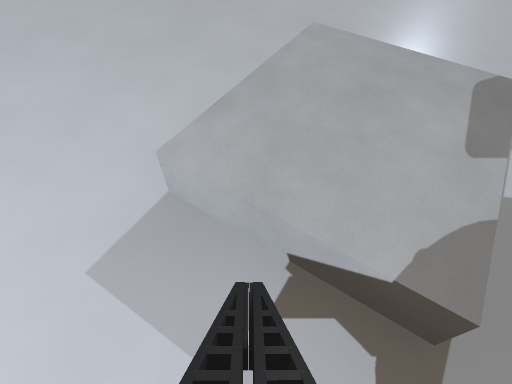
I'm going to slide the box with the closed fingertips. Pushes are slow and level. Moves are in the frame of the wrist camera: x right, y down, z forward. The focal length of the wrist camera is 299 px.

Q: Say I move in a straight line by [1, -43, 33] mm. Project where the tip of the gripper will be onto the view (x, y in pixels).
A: [252, 179]

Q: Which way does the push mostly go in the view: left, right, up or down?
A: up

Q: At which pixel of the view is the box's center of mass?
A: [354, 132]

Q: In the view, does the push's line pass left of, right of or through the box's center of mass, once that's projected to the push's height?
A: Left of it

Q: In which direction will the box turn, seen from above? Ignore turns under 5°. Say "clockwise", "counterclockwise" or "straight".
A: clockwise

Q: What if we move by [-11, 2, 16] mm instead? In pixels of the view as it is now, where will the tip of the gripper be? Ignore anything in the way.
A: [222, 282]
